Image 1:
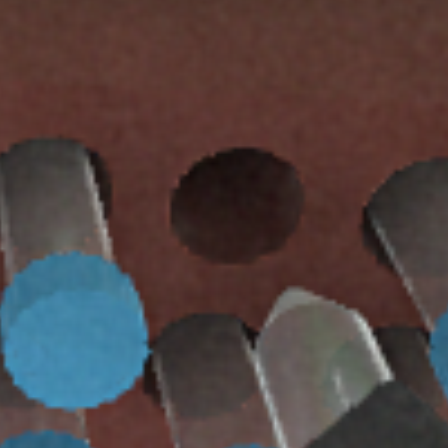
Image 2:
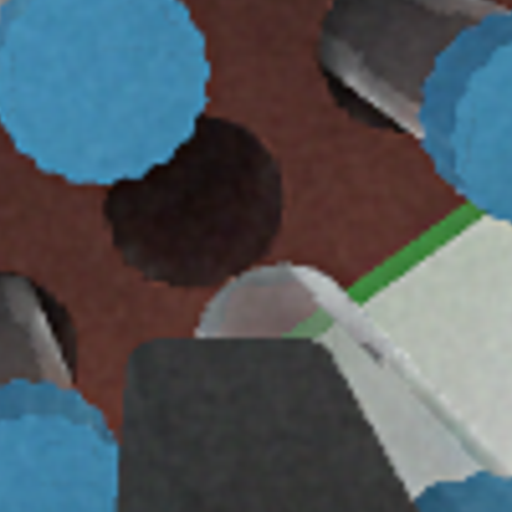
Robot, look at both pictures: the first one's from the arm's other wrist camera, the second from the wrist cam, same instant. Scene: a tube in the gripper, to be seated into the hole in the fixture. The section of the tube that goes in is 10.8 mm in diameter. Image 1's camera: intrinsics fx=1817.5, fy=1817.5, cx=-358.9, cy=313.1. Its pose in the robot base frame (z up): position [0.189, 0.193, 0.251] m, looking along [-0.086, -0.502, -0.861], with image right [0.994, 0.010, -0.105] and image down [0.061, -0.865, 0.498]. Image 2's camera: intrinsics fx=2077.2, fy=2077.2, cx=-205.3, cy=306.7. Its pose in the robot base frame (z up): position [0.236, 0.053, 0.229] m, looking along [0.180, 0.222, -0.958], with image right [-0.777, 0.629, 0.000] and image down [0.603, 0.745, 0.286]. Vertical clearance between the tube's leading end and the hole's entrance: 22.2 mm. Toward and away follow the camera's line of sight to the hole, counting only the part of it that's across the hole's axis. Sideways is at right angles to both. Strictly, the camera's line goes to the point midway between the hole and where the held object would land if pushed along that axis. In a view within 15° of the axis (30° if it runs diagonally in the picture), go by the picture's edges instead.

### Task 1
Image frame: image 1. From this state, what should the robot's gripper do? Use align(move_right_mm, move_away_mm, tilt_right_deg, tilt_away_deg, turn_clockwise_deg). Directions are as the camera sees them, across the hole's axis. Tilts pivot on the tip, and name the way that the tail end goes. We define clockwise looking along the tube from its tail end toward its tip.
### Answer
align(-1.7, 0.3, 1, 0, 0)
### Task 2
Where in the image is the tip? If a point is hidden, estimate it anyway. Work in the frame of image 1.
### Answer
(293,300)
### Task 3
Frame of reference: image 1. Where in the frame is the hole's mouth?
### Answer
(236,207)
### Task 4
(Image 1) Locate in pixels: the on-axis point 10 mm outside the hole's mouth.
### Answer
(253,250)
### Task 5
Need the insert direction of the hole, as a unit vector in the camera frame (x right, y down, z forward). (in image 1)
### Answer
[0.11, -0.50, 0.86]
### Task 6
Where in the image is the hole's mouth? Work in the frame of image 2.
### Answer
(196,204)
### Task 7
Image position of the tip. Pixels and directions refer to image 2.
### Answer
(247,303)
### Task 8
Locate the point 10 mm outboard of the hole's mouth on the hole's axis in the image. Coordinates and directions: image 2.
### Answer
(220,235)
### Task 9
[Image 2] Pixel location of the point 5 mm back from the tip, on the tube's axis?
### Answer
(263,323)
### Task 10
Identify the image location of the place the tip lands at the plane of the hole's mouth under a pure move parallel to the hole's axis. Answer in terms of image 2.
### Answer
(189,224)
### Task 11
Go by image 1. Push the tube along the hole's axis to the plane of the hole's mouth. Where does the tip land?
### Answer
(251,199)
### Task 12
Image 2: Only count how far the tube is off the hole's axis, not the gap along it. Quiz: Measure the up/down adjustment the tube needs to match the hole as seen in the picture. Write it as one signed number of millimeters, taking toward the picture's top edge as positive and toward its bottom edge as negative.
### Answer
+1.7 mm
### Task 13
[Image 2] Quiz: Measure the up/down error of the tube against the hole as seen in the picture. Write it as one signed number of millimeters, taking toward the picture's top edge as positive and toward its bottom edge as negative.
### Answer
-1.7 mm
